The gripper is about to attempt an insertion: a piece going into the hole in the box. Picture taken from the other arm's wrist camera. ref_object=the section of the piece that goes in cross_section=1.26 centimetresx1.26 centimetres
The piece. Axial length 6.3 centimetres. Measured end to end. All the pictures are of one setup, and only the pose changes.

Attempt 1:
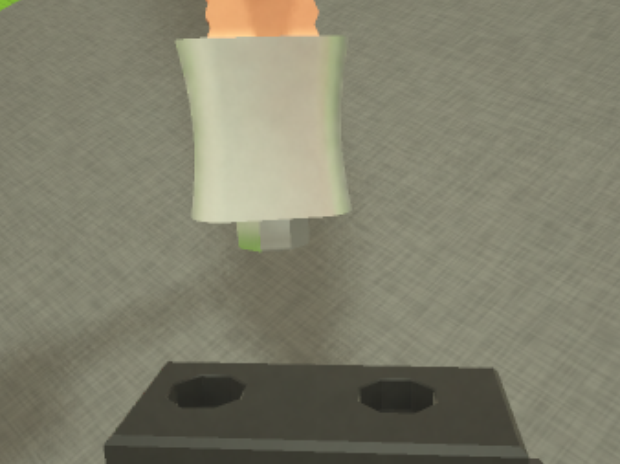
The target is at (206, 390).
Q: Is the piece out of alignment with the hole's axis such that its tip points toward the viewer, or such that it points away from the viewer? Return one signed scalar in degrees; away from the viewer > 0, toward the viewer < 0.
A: 0
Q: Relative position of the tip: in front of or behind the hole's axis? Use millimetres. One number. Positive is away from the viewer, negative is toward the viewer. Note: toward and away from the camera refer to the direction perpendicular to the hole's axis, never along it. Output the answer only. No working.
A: 7.5

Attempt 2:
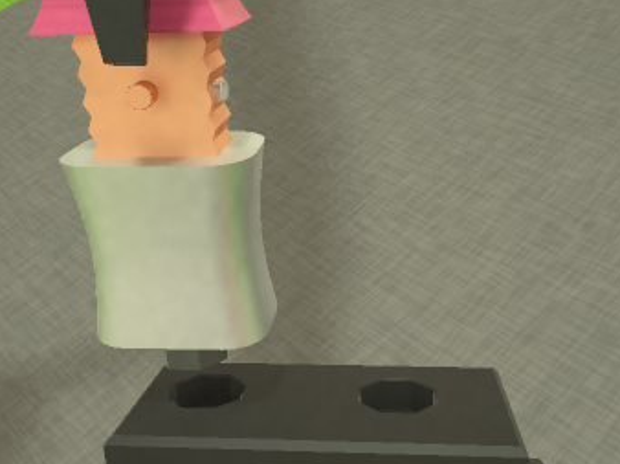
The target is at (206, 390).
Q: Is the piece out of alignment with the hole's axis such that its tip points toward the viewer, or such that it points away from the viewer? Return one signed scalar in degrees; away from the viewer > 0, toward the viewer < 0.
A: 8
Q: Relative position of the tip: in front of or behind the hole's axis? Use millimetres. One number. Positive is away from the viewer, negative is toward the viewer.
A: -4.8

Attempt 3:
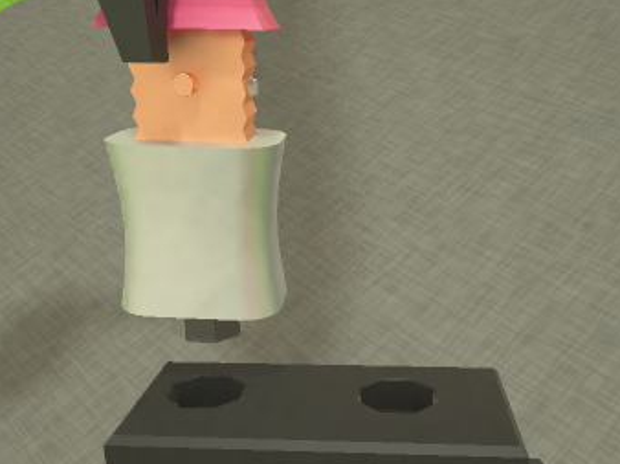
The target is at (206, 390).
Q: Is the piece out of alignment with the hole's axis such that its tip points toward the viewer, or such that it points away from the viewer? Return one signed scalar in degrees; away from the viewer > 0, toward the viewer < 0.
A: 4
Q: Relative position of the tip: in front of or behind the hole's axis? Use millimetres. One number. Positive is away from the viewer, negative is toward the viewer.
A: 5.0

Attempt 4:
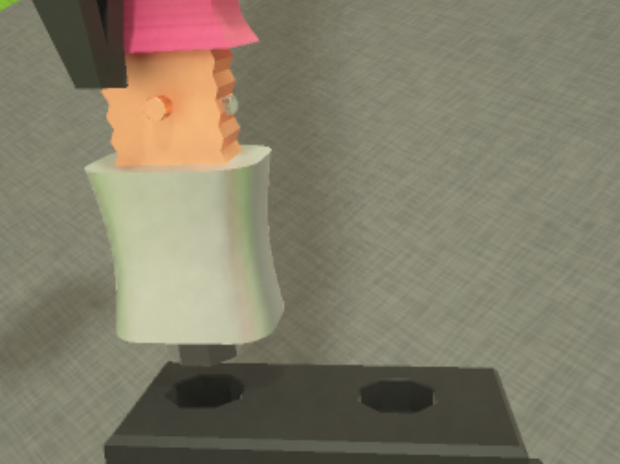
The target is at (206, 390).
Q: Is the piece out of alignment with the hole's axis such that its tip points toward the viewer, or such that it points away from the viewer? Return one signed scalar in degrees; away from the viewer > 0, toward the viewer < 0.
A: 4
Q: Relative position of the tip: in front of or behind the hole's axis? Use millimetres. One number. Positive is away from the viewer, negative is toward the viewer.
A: 1.9

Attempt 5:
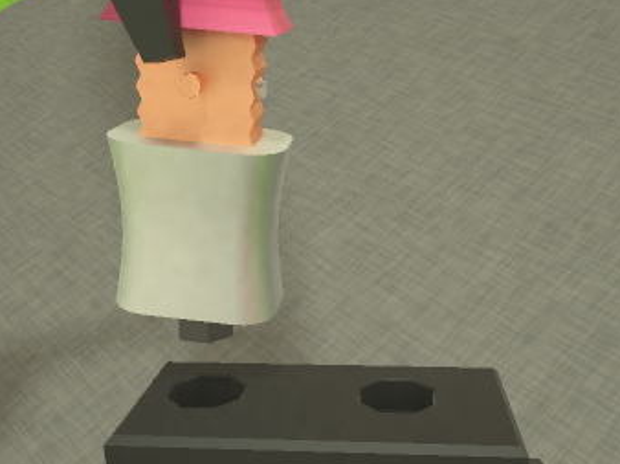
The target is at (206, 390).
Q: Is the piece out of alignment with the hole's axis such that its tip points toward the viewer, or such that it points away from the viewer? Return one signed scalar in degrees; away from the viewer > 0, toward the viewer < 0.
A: 8
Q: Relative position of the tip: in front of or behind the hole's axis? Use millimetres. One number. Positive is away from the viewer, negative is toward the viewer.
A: 4.4

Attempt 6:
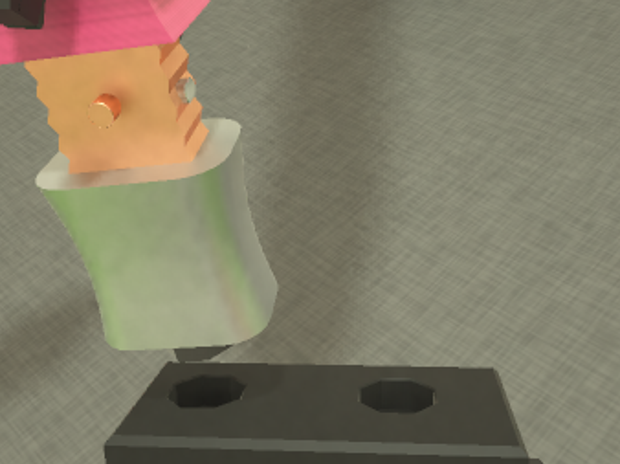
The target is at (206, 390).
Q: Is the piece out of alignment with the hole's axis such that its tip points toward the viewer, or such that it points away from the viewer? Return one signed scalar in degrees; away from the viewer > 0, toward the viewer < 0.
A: 16
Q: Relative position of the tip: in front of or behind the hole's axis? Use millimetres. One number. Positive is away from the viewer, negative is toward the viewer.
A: -2.6
